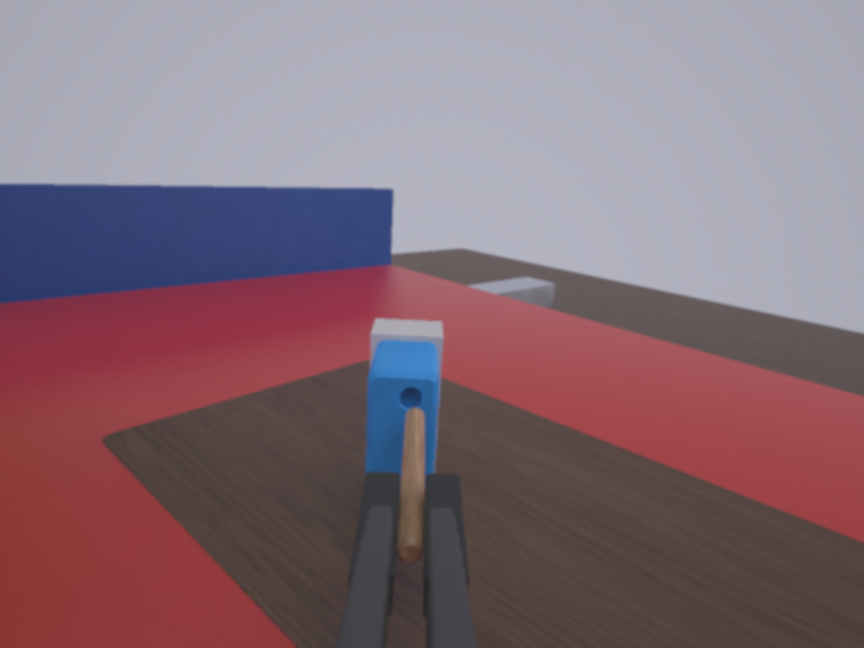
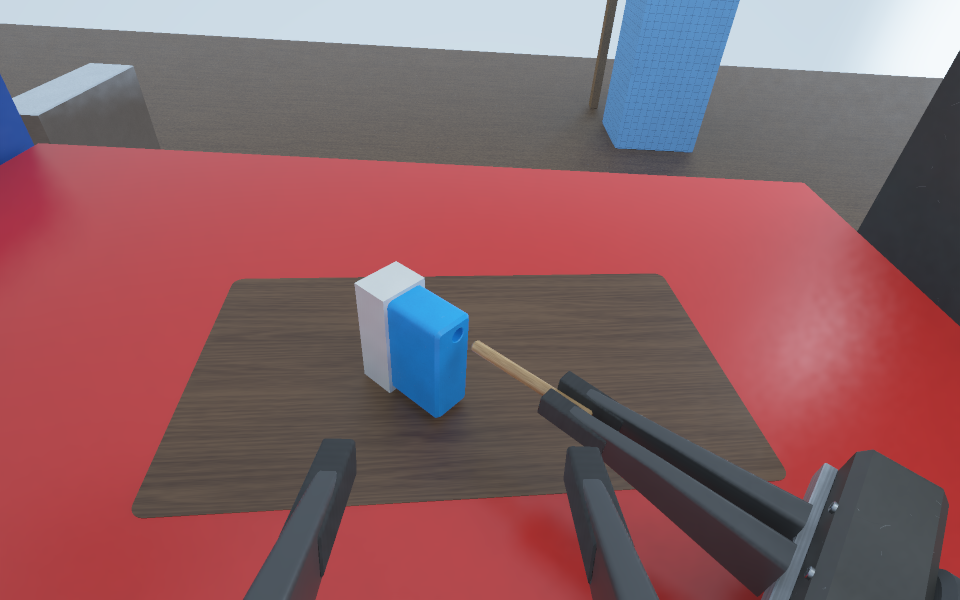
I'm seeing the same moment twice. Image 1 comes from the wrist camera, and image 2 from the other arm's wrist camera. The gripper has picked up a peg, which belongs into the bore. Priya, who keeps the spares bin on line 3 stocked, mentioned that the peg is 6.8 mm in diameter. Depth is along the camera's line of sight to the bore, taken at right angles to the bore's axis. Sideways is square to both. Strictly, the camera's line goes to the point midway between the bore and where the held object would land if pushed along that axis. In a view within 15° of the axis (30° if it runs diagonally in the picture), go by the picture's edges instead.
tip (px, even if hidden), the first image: x=415, y=415
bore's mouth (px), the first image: x=410, y=398
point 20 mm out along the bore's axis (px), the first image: x=409, y=422
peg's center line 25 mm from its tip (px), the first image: x=413, y=449
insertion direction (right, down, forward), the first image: [-0.01, -0.28, 0.96]
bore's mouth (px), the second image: x=458, y=335
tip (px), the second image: x=474, y=344
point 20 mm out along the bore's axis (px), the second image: x=485, y=352
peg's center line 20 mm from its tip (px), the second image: x=502, y=362
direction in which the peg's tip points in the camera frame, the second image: [-0.76, -0.43, 0.49]
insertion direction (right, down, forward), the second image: [-0.76, -0.43, 0.49]
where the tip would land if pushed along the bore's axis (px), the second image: x=460, y=336
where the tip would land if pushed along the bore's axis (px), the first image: x=415, y=403
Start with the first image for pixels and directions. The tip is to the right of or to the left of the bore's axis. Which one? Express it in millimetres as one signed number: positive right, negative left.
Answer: 2
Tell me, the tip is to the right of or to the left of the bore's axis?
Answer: right
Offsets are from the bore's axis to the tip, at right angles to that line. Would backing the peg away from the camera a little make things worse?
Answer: Yes
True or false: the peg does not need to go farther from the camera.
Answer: True
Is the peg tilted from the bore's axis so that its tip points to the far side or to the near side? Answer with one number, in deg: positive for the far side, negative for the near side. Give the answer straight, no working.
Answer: 0
